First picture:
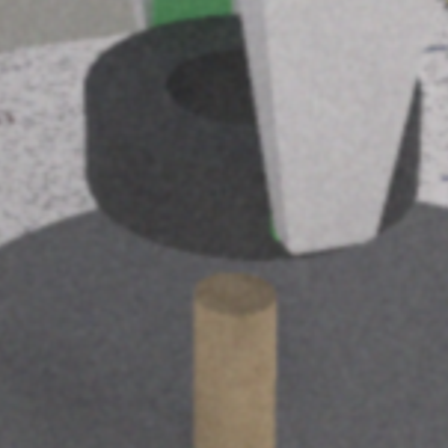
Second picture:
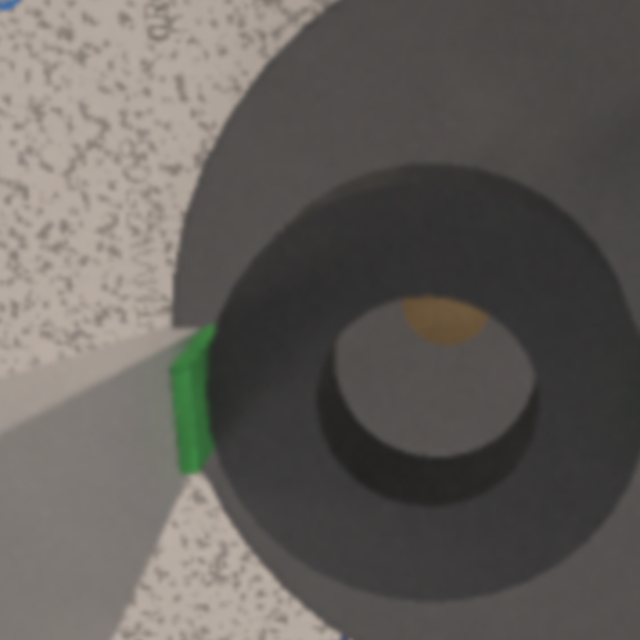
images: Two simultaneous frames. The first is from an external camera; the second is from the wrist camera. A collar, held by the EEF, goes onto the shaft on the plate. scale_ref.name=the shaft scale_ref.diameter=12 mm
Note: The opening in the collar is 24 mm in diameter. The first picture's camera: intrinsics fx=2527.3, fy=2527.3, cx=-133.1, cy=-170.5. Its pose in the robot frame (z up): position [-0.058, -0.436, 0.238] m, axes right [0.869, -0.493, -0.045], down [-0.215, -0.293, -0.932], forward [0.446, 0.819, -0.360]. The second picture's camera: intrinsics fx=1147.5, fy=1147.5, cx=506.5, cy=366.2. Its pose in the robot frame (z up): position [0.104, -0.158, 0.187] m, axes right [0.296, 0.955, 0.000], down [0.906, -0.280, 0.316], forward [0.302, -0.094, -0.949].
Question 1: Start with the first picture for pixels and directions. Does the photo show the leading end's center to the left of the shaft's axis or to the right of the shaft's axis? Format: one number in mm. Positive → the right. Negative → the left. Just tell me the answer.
+2.1
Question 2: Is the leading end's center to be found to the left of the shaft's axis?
No
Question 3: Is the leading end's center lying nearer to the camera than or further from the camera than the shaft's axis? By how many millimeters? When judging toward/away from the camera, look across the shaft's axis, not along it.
Further, 0.4 mm
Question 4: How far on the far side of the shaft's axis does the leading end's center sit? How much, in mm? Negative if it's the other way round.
+0.4
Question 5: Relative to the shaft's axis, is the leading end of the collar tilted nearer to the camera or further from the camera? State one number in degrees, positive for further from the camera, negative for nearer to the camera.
0
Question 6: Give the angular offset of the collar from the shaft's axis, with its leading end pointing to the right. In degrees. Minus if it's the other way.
0
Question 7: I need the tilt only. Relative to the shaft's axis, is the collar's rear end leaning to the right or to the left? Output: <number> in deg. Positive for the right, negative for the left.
0
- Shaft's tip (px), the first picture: (235, 293)
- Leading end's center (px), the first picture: (250, 175)
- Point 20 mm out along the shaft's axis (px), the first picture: (236, 173)
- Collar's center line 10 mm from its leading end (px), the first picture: (251, 113)
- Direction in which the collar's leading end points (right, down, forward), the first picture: [0.05, 0.93, 0.36]
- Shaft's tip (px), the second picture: (446, 303)
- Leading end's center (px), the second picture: (435, 363)
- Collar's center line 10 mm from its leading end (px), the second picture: (430, 391)
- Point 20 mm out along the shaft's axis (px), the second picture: (438, 347)
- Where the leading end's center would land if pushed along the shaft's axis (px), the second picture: (444, 318)
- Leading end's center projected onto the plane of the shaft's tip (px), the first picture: (249, 292)
